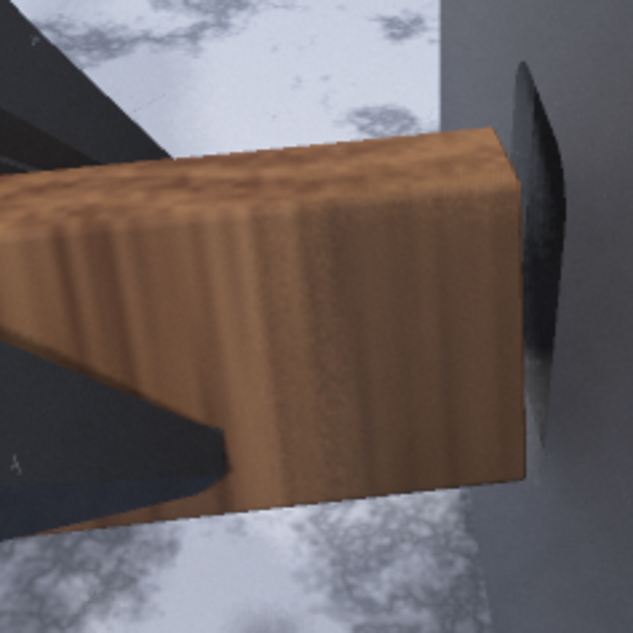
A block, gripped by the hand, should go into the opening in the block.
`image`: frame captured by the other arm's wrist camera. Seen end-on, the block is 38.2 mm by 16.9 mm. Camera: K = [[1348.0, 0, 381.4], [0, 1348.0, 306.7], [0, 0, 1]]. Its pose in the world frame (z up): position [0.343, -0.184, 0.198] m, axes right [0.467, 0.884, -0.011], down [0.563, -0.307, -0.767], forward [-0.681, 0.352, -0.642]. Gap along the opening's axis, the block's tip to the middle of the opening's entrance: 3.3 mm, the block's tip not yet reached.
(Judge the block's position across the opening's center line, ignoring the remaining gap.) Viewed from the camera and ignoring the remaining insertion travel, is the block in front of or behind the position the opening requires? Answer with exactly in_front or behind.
in_front

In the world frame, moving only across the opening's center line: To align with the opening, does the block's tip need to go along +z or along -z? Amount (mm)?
2 mm -z

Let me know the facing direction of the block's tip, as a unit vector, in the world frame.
[0.37, 0.93, 0.04]

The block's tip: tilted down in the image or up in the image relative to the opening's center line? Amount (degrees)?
2° up

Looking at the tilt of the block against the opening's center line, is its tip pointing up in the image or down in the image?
Up

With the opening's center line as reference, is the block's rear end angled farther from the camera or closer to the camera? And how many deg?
1° farther

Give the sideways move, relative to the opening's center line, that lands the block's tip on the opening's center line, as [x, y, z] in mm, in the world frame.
[-5.6, 2.2, -1.5]

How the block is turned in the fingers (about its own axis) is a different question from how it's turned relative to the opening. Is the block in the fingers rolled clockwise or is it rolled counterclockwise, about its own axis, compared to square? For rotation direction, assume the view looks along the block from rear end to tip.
Counterclockwise

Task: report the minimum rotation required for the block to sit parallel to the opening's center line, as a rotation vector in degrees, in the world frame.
[-2, 1, 0]

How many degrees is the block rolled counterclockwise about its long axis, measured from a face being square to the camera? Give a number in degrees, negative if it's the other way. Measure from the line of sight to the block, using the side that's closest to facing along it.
-29

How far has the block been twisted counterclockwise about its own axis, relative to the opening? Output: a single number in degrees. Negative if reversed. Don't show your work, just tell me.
12

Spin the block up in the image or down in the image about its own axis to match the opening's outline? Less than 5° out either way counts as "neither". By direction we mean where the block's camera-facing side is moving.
Down

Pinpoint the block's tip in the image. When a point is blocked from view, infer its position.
(510, 305)

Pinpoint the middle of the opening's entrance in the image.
(528, 281)

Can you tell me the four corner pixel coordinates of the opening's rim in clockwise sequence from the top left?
(519, 63), (564, 180), (536, 485), (501, 355)

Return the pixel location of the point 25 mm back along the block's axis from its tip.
(293, 329)

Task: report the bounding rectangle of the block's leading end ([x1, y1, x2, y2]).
[494, 127, 526, 479]

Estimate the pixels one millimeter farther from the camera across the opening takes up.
1.6

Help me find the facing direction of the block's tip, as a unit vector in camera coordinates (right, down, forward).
[0.99, -0.11, 0.05]

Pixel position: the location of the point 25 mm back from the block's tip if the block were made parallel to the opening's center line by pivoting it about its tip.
(293, 323)

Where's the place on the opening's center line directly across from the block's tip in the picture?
(500, 283)

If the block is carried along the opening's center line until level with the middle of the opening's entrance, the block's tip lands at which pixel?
(539, 303)

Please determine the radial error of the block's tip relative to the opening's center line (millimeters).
6
